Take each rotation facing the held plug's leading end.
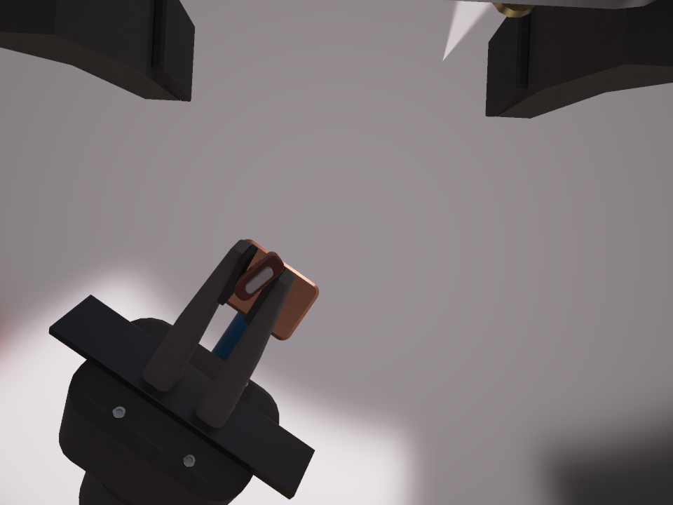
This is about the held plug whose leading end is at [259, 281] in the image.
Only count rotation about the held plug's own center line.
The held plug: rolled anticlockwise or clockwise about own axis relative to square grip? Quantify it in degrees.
clockwise, 14°

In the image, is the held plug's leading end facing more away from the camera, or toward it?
toward

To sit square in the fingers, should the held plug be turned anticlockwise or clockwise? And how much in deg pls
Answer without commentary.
anticlockwise, 14°
